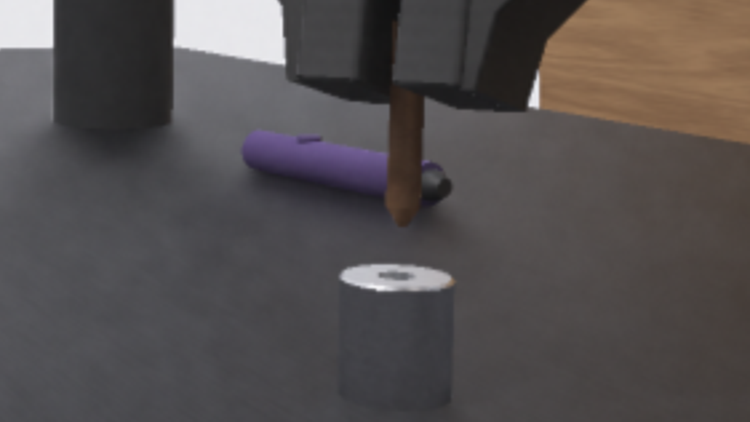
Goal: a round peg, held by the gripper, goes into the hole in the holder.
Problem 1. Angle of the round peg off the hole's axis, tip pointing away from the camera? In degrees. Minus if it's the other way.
-3
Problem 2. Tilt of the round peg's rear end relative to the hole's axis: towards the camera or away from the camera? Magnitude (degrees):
3° away
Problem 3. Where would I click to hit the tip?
[402, 226]
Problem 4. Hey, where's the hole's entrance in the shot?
[396, 275]
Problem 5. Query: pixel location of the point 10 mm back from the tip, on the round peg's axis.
[405, 152]
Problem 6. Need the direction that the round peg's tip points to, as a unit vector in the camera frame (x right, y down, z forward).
[-0.03, 1.00, 0.02]
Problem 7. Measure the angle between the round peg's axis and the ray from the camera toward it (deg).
83
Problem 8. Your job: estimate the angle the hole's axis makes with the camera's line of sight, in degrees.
78
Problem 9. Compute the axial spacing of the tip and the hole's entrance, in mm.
7.1
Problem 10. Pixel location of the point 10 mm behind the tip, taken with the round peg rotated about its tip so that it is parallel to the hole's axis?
[404, 152]
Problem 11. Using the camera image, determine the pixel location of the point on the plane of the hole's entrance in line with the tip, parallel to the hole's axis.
[401, 278]
